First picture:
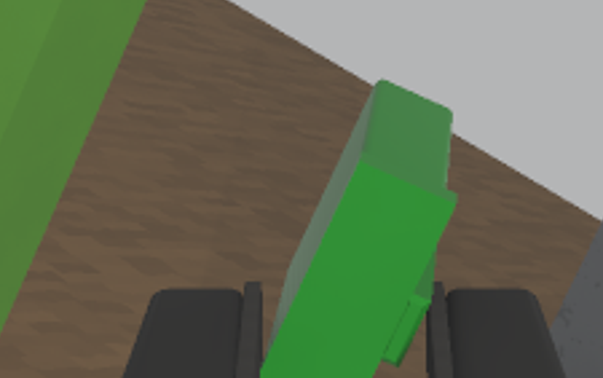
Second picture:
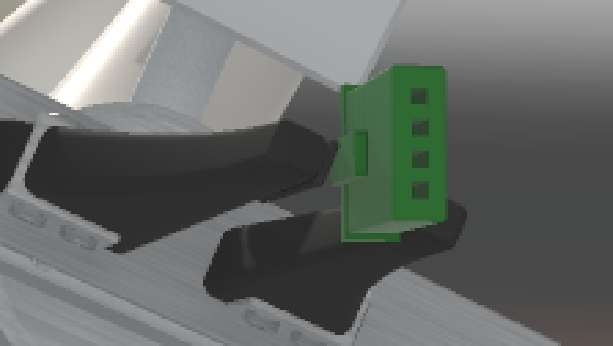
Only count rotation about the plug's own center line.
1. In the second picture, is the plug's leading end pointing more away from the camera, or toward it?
toward
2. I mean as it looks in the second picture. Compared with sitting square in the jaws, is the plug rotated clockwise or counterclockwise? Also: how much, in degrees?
24.1° counterclockwise
